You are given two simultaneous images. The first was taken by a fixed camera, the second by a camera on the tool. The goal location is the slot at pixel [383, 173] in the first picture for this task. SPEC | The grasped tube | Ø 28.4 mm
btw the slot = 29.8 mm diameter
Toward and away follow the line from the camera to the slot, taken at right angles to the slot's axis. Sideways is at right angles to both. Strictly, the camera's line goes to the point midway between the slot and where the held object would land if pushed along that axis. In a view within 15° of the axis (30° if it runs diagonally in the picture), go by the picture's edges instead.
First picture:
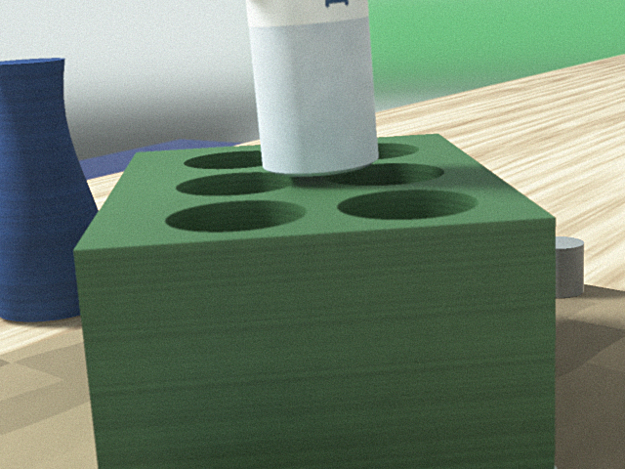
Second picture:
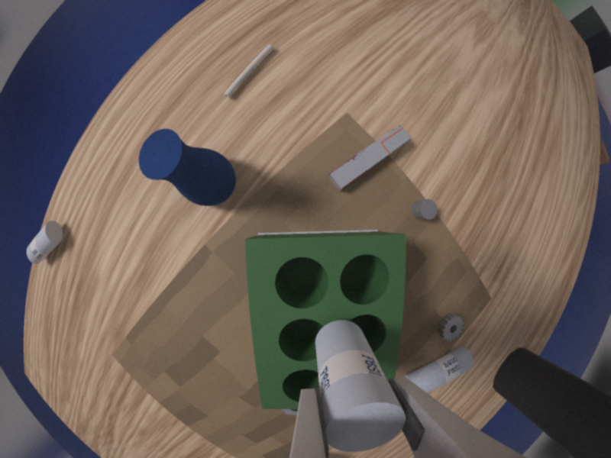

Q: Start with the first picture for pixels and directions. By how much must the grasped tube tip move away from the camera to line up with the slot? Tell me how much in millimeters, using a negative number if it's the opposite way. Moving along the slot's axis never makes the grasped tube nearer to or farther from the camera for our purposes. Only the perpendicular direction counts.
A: 1.2
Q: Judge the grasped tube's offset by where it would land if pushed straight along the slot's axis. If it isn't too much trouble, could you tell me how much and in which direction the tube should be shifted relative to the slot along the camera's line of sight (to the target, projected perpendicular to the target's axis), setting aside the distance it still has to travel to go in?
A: 1.2 mm away from the camera
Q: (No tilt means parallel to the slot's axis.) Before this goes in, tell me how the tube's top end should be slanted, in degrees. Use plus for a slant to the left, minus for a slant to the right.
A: -1.8°
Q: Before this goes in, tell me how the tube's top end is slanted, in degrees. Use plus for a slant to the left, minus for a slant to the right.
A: +1.8°
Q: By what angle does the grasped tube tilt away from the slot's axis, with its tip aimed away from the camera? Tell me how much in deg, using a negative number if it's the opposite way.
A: 1.0
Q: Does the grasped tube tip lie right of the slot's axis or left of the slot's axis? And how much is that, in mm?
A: Left, 15.3 mm
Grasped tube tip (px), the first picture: (321, 165)
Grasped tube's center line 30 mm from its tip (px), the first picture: (310, 41)
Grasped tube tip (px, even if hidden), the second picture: (339, 340)
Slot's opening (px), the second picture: (363, 336)
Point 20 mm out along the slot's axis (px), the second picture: (372, 352)
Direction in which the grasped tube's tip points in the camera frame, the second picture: [-0.01, -0.04, 1.00]
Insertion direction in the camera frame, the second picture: [-0.04, -0.02, 1.00]
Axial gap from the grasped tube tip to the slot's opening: 3.1 mm
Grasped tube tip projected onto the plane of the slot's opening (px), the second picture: (338, 338)
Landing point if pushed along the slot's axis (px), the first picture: (321, 177)
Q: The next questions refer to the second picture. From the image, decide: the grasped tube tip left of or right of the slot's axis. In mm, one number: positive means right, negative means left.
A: -13.8
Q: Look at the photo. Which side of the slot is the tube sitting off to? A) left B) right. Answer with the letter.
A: A
